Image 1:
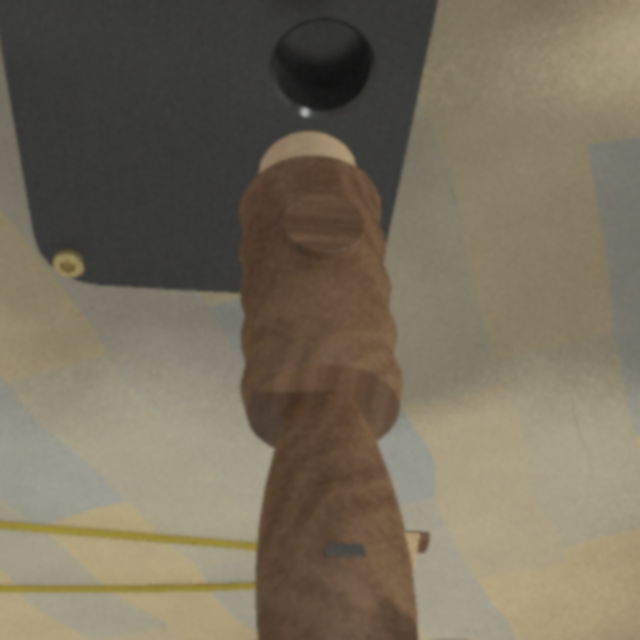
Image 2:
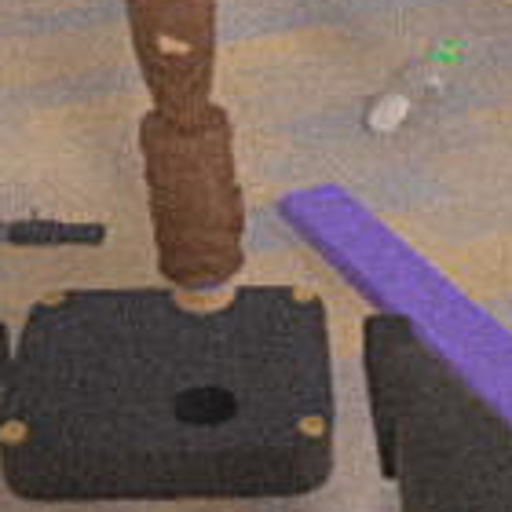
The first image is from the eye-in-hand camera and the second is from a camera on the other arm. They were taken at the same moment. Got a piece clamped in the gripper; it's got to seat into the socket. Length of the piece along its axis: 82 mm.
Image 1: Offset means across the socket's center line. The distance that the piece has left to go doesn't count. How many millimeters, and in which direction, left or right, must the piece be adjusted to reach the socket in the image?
2.8 mm, right

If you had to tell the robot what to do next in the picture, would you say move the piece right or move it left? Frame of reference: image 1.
I'd say move it right.

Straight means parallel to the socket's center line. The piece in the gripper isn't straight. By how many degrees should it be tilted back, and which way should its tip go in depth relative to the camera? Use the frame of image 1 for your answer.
3°, tip away from the camera

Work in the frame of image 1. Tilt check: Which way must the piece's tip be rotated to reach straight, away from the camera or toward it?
The tip must be rotated 3° away from the camera.

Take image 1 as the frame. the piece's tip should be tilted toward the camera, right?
no

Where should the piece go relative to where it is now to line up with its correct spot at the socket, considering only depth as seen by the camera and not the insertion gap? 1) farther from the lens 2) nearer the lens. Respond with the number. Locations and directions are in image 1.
1
